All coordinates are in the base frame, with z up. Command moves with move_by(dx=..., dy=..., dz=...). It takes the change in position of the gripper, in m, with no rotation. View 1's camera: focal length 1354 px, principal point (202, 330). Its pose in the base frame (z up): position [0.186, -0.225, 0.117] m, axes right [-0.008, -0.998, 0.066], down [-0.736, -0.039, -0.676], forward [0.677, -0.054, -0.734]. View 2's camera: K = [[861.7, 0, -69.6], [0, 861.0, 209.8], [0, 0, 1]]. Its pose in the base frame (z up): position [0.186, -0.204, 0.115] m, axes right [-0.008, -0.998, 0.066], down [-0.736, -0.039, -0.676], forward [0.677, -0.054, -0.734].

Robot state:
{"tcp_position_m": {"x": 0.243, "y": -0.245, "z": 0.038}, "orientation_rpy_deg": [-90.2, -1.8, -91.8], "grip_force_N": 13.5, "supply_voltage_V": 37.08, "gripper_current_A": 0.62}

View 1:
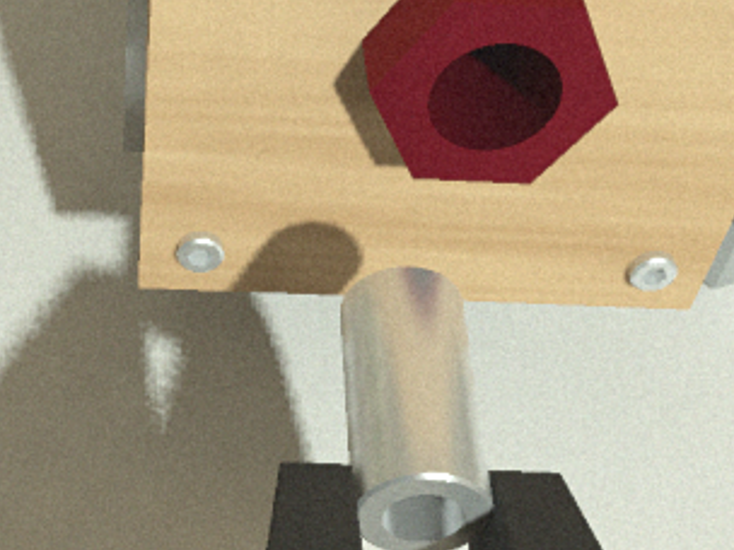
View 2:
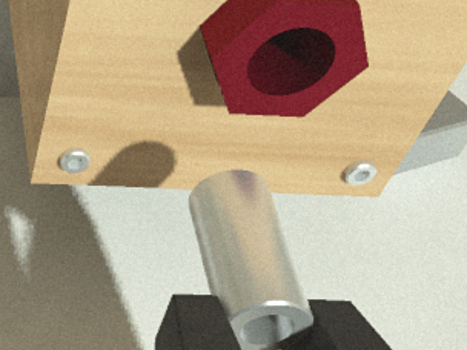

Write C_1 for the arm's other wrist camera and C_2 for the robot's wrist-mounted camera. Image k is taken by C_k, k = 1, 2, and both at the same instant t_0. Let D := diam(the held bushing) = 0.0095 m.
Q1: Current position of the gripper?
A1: {"x": 0.243, "y": -0.245, "z": 0.038}

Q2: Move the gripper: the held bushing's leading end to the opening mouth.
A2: move_by(dx=0.011, dy=-0.006, dz=0.013)

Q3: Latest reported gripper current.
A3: 0.62 A

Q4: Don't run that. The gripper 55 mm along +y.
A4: move_by(dx=0.000, dy=0.055, dz=0.000)
